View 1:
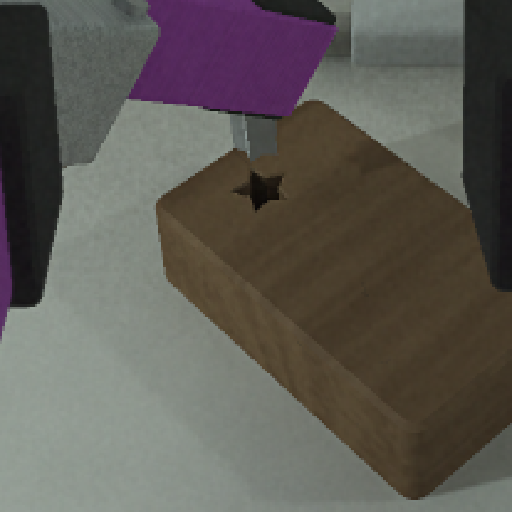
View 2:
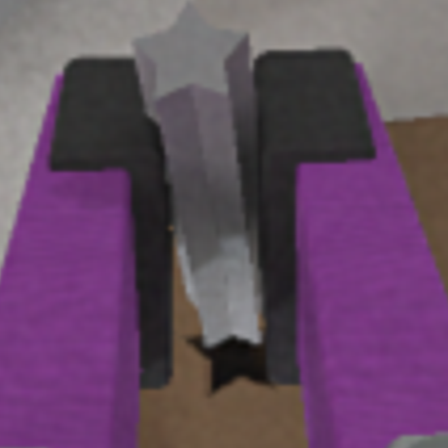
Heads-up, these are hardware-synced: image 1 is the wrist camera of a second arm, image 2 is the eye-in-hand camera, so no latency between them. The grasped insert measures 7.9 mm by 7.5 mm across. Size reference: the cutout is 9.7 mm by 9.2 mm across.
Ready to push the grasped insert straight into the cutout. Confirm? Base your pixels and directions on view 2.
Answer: No. Roll the grasped insert 4 degrees counterclockwise, as seen from its upper end. Then push it straight in.

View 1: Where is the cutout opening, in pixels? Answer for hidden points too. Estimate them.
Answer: (262, 188)

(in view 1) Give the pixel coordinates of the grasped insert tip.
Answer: (257, 145)

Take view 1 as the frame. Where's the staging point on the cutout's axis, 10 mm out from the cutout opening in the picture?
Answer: (259, 147)

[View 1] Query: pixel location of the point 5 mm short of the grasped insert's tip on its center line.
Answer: (255, 124)

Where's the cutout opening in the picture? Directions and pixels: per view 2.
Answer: (236, 347)

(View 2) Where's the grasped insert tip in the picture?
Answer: (232, 310)

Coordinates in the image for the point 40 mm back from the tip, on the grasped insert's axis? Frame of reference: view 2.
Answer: (200, 116)

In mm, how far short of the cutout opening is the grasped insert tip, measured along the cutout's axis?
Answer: 10.3 mm

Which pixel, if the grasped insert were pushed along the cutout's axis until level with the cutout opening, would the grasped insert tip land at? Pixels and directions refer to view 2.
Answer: (234, 348)

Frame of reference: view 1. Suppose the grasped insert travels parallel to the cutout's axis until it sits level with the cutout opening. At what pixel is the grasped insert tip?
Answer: (261, 187)

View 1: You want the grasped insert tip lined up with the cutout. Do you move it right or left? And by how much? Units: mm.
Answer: Right, 0.2 mm

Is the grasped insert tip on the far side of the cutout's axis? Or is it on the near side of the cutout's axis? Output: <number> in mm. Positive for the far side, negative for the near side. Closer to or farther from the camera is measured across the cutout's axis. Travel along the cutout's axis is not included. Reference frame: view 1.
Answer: 0.2

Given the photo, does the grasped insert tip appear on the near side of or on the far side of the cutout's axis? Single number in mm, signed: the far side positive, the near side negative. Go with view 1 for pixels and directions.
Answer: 0.2
